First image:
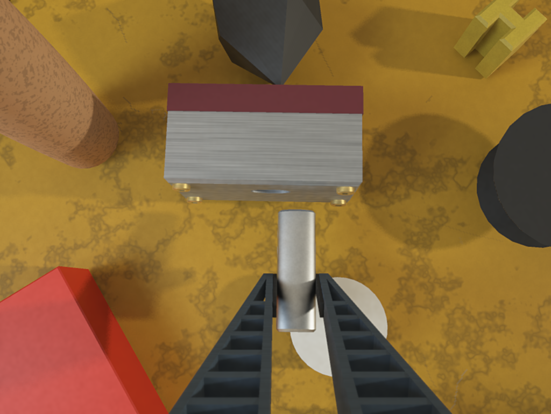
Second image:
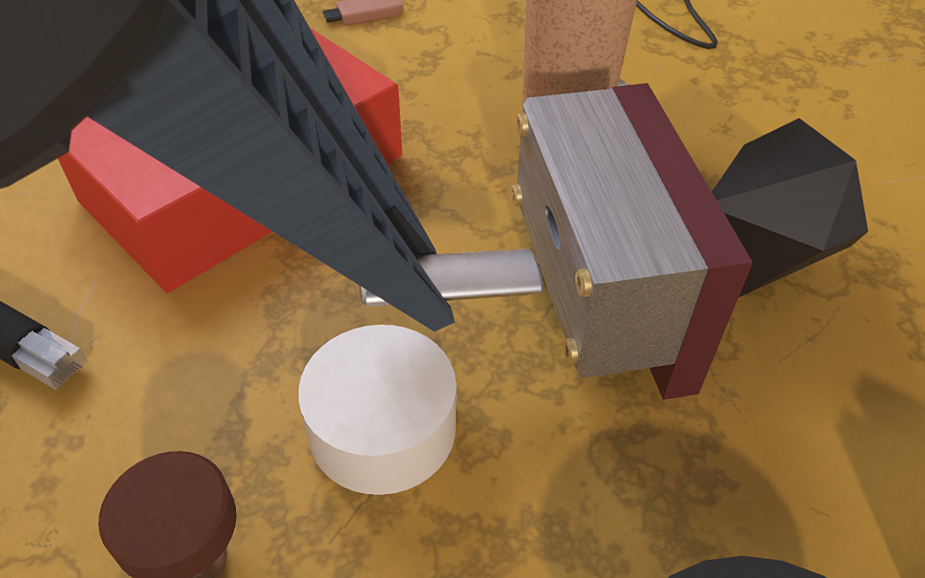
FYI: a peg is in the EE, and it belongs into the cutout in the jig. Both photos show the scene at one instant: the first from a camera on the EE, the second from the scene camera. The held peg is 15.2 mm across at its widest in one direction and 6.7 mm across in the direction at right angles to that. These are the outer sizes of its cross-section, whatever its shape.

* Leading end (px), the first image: (296, 211)
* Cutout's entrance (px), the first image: (270, 191)
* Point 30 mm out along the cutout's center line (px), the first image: (268, 267)
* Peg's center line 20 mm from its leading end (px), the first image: (296, 260)
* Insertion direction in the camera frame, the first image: [0.02, -0.99, 0.16]
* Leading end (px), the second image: (536, 270)
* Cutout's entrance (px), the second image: (552, 227)
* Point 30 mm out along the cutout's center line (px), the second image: (444, 241)
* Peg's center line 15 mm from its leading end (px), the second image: (482, 274)
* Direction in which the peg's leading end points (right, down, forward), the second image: [0.97, -0.07, 0.23]
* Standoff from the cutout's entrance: 6.8 mm
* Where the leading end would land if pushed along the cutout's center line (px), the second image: (561, 267)
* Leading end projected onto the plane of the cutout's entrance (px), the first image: (296, 194)
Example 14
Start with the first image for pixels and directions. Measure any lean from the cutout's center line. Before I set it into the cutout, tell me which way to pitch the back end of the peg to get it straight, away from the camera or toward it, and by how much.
Away from the camera by 7°
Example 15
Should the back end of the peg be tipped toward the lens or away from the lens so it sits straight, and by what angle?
Away from the lens, 7°
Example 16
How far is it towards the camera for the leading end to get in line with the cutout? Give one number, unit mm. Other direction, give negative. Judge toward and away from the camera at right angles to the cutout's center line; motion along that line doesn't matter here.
+5.0
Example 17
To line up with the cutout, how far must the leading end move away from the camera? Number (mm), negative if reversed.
-5.0
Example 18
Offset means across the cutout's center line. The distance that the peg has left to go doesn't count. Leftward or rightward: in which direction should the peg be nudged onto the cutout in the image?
Leftward
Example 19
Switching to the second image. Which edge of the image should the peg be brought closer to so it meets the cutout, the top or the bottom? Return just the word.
top
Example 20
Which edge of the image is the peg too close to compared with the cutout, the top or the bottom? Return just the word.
bottom
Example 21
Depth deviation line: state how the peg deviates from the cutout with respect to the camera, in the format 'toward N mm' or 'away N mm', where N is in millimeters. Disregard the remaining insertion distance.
toward 3.4 mm
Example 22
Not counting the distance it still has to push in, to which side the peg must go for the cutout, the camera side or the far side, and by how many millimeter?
To the far side, 3.4 mm.
